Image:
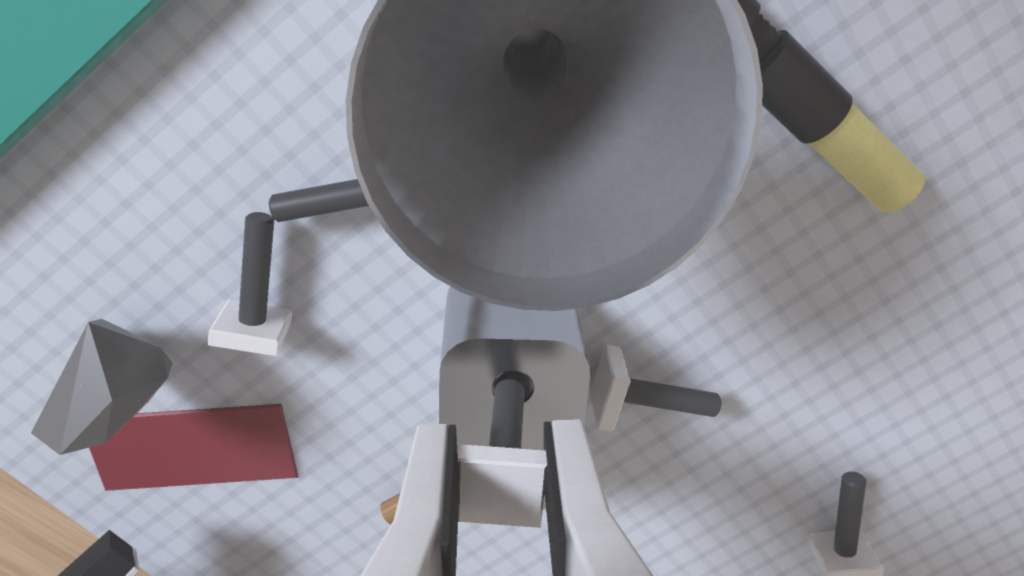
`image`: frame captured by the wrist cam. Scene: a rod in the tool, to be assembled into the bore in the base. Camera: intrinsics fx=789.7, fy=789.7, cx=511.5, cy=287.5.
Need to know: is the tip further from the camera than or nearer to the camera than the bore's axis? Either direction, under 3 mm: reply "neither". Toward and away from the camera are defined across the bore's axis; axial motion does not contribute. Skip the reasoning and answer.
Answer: neither
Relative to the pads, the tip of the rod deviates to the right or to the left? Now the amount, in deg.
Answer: 5 deg right
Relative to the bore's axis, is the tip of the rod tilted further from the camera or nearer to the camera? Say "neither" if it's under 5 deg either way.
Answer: neither
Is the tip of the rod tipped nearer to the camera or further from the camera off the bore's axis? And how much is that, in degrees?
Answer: 3 deg nearer
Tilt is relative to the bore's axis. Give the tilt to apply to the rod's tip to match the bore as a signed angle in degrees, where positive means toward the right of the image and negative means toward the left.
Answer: -5°
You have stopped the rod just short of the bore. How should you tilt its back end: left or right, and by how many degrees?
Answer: Right, 5°
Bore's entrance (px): (513, 388)
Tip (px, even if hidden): (509, 389)
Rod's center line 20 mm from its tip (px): (504, 447)
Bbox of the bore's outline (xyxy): [494, 372, 532, 403]
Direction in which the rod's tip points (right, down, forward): [0.05, -0.50, 0.86]
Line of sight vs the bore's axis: 34 deg
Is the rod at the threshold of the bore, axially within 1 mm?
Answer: Yes
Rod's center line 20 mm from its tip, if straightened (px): (512, 443)
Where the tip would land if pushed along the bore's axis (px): (509, 388)
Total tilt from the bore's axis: 6 deg
